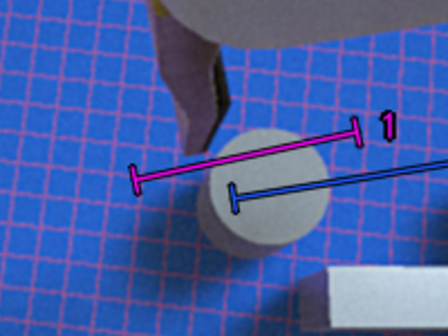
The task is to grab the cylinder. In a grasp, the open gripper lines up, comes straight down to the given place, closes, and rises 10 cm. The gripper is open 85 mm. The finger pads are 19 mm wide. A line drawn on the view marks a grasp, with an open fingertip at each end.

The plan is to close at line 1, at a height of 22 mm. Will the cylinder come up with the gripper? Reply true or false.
true
